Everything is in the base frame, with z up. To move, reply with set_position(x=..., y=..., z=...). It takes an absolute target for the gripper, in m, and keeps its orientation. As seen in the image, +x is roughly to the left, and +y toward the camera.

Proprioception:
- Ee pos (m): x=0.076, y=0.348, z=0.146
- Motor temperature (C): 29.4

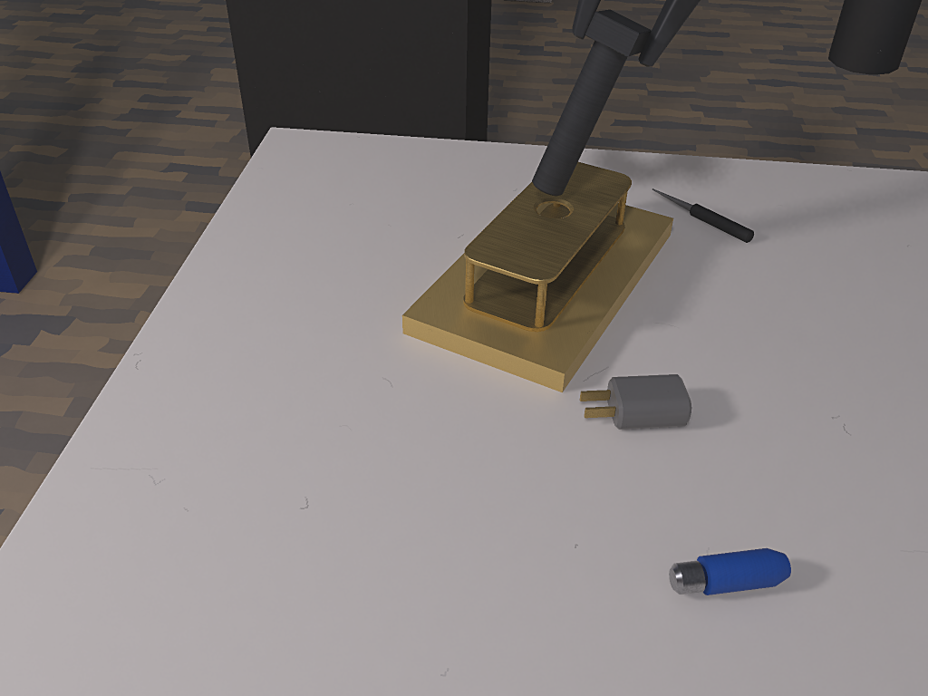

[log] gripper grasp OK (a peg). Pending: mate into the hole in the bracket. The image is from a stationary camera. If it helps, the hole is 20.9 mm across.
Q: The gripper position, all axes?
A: x=0.076, y=0.348, z=0.146
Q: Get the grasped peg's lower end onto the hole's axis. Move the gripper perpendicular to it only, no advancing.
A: set_position(x=0.071, y=0.350, z=0.146)
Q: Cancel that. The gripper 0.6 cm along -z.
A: set_position(x=0.076, y=0.348, z=0.140)
